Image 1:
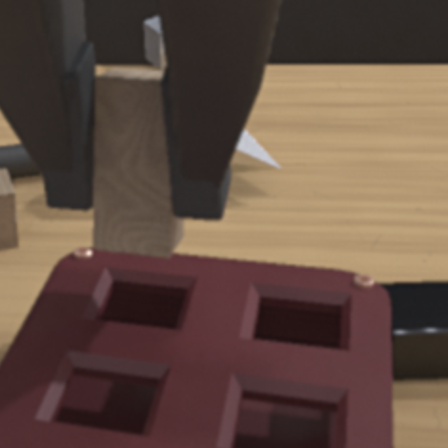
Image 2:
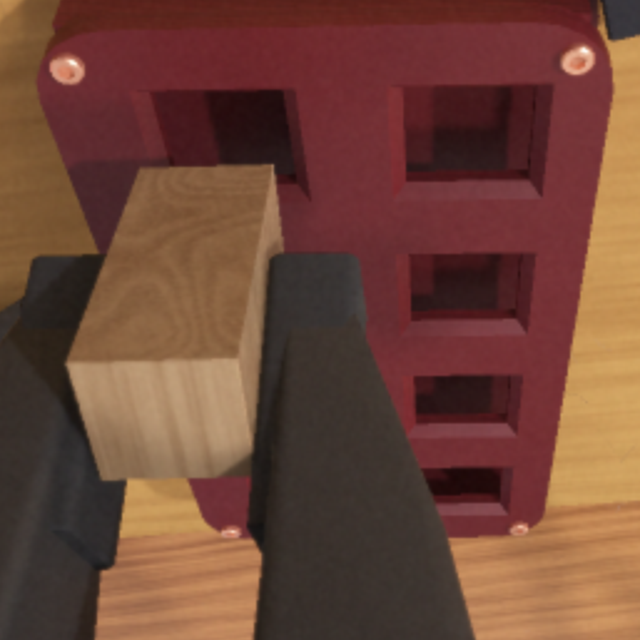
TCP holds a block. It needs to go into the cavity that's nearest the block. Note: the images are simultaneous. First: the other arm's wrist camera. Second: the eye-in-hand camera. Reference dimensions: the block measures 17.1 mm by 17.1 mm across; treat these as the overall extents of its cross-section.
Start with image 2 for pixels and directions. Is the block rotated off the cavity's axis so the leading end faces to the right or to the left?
Right
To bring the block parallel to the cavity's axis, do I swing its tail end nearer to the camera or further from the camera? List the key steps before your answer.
Leading end at [215, 221]
30 mm back along its center line: [178, 373]
If it were straight, that would be at [185, 414]
The difference has a component of 33.5 px nearer to the camera
At about 4.76 px/mm, that's 33.5 / 4.76 = 7.0 mm
Its tail end leans asin(7.0 / 30) = 13° that way, so its leading end points further from the camera
Answer: Further
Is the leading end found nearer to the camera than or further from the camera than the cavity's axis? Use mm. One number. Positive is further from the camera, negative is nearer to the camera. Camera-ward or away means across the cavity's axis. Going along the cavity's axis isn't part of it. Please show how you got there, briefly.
Image 2: leading end at [215, 221], cavity at [225, 149]
Image 1: leading end at [139, 243], cavity at [141, 296]
Let g be the gap along the axis, d the offset away from image 2's camera, and s the offset to the right in image 2
s ≈ 0.3 mm
In image 2 it looks 9.5 mm out along the axis: 0.7 g + 0.71 d = 9.5
In image 1 it looks 11.2 mm out along the axis: 0.86 g - 0.45 d - 0.25 s = 11.2
Solving: g = 13.3 mm, d = 0.3 mm
Answer: 0.3
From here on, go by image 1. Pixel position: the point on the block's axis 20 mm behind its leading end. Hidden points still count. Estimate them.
[140, 153]
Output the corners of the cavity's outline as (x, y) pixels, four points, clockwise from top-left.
[111, 272], [188, 280], [174, 324], [92, 314]
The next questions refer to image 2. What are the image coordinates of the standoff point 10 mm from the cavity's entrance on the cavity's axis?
[216, 201]
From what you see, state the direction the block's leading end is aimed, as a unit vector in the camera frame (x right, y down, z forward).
[-0.01, -0.60, 0.80]
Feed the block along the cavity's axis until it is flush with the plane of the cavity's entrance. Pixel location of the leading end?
[226, 151]
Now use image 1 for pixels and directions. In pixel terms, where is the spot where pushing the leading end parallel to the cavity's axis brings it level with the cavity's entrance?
[142, 297]
